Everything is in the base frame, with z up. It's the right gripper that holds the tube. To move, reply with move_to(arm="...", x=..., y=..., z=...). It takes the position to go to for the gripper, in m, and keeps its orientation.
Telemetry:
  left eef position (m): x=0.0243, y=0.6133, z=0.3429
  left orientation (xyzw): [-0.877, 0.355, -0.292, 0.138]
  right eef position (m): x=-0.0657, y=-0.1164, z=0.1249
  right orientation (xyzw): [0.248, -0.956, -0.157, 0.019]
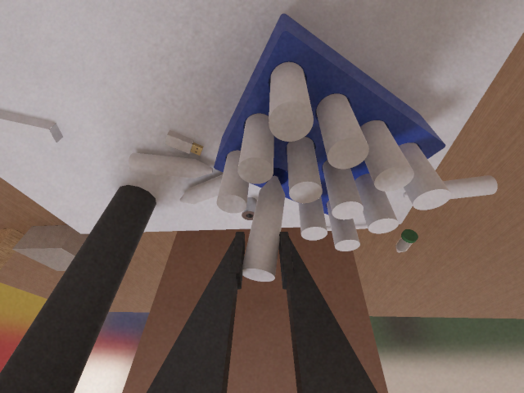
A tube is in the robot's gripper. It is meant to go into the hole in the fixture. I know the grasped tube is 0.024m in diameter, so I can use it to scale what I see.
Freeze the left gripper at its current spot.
move_to(arm="left", x=0.0243, y=0.6133, z=0.3429)
